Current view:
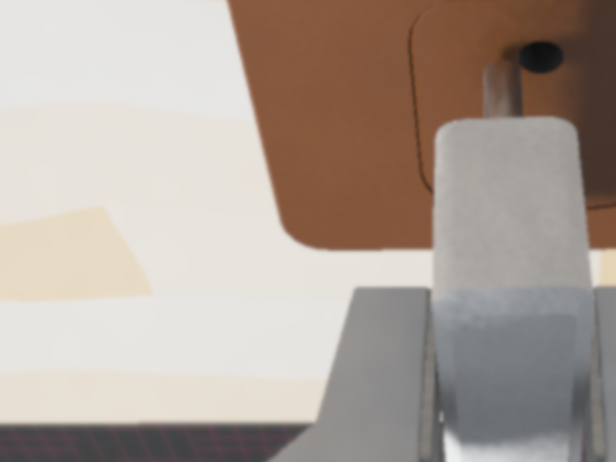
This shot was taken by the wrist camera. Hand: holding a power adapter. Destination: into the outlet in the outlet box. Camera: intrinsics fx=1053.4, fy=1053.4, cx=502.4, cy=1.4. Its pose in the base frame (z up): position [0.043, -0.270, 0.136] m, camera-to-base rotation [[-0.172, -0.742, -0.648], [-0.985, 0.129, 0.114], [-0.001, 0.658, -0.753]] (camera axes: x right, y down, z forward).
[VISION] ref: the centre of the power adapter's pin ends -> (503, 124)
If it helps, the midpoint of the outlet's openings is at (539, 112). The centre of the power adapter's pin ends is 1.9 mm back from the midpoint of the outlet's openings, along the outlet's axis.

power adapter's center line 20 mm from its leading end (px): (508, 261)
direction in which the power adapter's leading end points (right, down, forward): [-0.03, -0.67, 0.75]
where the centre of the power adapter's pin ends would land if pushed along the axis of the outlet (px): (503, 113)

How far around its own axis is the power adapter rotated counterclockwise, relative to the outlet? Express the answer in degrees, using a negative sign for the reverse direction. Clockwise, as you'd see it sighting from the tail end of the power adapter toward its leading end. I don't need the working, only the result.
0

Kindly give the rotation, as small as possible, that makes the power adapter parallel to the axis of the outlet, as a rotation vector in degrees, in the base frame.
[-2, 1, 0]

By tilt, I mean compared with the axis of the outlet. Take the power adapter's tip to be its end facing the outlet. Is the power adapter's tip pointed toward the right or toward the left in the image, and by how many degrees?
Toward the left, 2°

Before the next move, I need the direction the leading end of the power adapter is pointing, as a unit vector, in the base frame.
[0.02, 0.03, -1.00]

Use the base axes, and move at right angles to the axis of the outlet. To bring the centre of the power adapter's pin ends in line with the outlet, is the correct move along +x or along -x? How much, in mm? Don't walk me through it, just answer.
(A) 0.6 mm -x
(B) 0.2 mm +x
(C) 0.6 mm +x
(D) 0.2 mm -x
A

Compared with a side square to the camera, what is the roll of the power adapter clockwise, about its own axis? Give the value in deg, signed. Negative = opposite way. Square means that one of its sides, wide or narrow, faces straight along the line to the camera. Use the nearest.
1

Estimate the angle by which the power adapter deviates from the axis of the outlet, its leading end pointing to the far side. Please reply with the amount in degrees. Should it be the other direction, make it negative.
-1

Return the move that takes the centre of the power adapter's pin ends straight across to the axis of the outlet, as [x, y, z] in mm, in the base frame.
[-0.6, -4.5, 0.0]
